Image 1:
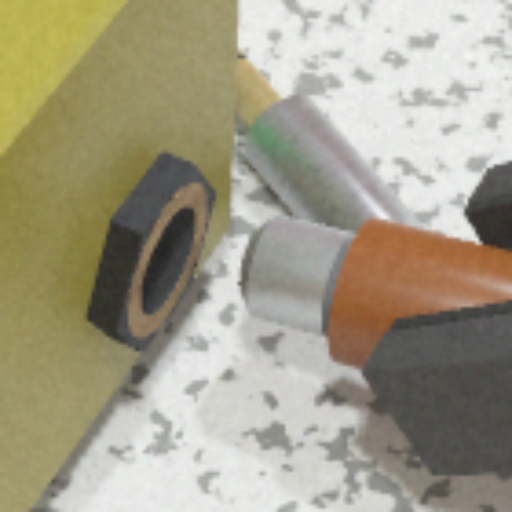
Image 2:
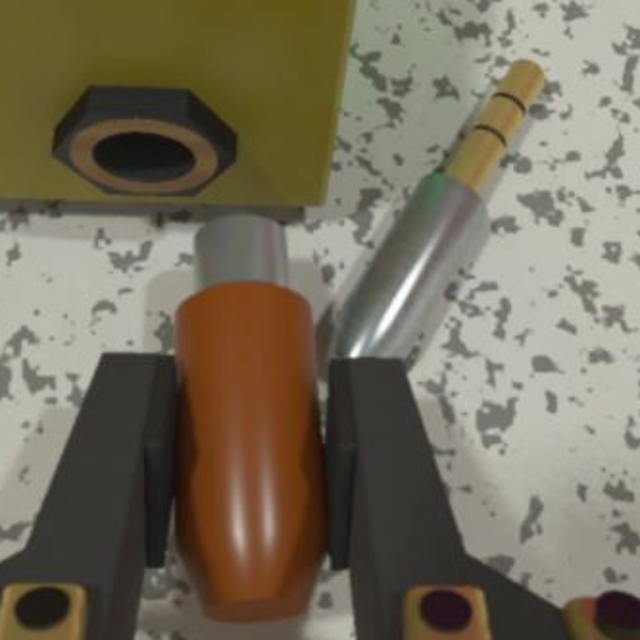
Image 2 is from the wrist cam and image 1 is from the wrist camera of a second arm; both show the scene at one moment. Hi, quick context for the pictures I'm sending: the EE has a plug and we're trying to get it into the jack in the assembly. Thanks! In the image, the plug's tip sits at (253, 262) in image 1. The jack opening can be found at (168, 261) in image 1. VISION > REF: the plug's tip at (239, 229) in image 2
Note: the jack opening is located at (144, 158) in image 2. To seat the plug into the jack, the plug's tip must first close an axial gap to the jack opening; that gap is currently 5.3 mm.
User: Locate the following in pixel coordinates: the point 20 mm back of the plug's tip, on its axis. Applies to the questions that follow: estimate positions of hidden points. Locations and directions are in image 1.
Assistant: (401, 302)
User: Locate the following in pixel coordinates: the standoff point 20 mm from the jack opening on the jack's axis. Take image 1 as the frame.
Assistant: (317, 324)
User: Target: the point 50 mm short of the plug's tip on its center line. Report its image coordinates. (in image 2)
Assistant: (255, 592)
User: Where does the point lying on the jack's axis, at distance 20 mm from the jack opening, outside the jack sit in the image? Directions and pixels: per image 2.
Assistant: (132, 295)
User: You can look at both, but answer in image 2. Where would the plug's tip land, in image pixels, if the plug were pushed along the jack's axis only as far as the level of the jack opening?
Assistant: (240, 196)
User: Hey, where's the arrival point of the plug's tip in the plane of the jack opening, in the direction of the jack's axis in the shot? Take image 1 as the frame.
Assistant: (217, 247)
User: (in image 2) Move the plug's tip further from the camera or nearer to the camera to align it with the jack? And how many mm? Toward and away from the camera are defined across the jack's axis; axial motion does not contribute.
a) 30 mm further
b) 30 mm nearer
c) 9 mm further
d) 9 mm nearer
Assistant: d
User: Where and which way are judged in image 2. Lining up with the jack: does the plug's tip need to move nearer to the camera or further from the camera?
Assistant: Nearer
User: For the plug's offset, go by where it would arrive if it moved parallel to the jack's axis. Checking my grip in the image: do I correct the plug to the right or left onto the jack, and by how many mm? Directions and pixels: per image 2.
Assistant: Left, 14 mm
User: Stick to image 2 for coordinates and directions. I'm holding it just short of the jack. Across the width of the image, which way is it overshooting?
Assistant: To the right.
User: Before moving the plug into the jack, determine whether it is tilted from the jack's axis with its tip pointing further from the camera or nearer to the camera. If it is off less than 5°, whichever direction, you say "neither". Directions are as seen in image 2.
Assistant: Further
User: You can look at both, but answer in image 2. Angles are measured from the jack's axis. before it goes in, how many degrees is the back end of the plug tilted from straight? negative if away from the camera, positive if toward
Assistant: +7°
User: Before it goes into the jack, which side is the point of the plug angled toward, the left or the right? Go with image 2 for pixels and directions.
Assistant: It's angled toward the left.
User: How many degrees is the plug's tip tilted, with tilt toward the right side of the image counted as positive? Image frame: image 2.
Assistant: -3°
